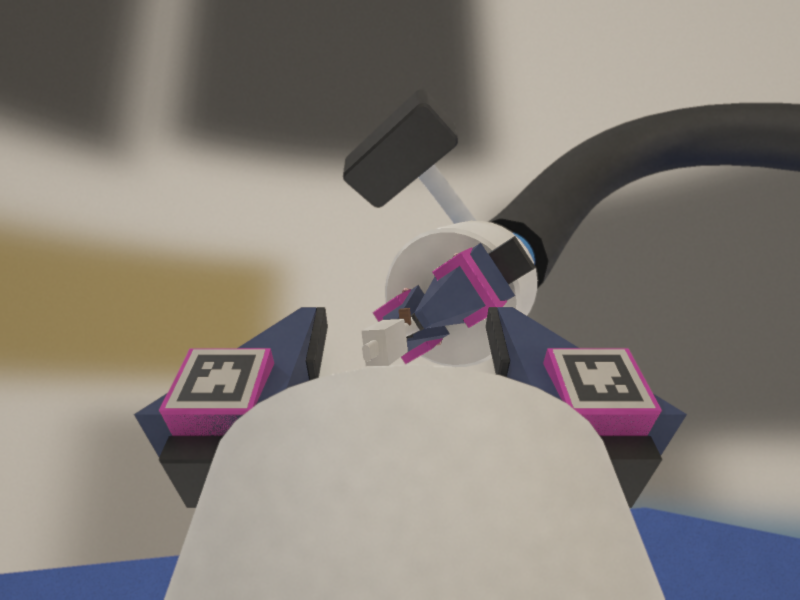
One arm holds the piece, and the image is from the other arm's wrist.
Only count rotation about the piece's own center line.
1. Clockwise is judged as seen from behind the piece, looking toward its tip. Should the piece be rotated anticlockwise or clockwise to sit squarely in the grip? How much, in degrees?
Clockwise, 27°
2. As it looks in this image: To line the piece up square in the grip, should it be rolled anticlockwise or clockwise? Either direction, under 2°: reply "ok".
Anticlockwise
